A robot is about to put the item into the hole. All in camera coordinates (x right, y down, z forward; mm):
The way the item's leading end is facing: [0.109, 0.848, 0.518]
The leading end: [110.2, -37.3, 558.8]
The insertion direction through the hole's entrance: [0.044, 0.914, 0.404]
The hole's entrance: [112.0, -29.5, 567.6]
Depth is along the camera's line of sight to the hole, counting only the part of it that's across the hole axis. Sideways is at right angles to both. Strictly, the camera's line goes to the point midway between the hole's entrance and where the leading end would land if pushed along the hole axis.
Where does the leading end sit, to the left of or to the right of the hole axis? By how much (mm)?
left, 0.4 mm
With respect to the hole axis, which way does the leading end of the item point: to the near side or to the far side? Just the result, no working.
far side
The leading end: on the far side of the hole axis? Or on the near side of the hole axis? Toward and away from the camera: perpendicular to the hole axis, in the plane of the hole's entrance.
near side
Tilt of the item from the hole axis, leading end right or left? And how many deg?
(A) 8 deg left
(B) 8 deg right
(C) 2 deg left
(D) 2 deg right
D
